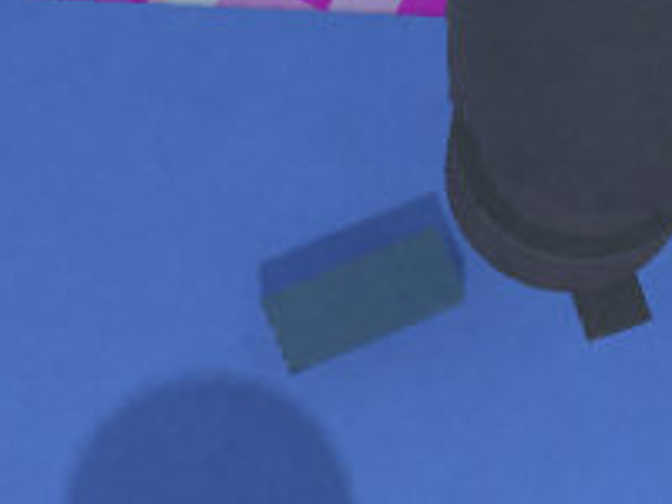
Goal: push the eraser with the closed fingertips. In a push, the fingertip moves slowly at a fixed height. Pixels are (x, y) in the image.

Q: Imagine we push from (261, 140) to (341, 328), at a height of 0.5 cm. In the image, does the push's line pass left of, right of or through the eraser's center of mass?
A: Left of it

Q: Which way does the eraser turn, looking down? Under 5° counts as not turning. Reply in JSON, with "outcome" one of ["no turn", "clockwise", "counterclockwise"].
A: {"outcome": "counterclockwise"}
